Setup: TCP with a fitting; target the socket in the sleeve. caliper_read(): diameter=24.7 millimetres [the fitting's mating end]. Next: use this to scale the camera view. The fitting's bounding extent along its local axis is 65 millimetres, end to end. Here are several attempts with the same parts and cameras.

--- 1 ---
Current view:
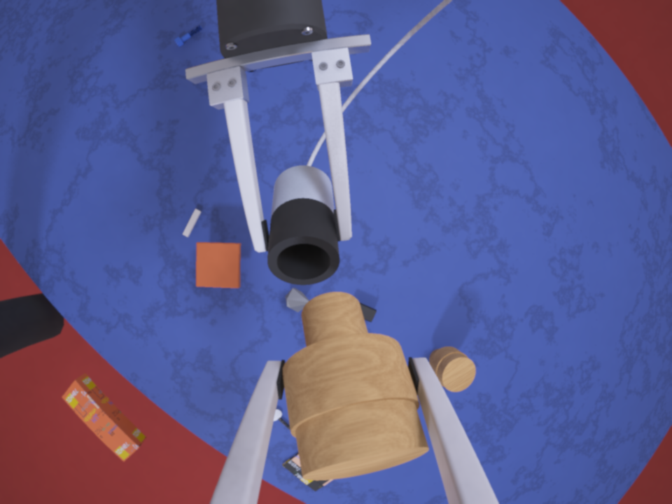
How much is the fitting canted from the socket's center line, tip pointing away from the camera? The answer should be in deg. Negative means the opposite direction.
0

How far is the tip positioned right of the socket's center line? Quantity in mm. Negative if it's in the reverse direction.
10.8

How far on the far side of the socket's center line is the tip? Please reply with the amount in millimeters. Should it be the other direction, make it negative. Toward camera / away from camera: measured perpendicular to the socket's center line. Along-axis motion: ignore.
-0.4

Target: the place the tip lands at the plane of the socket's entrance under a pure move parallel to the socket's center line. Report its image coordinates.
(326, 261)

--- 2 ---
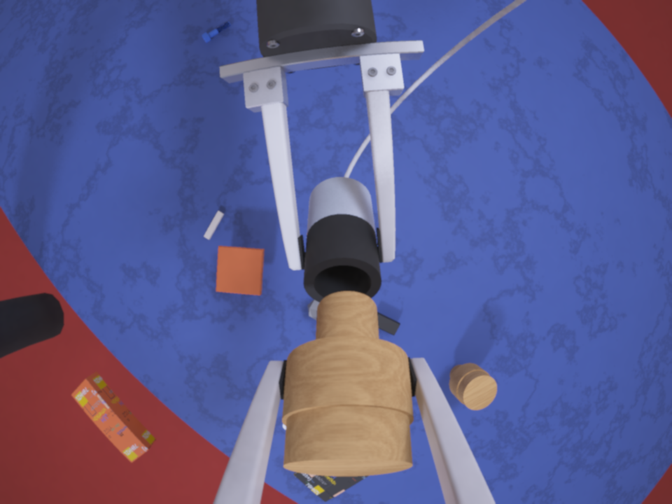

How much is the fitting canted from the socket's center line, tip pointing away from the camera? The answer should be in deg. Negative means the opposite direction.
-1

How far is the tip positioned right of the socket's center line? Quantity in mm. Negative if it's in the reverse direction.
1.6

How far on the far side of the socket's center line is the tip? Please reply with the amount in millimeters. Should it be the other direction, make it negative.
1.8

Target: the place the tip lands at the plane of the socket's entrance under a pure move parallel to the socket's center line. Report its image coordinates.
(346, 286)
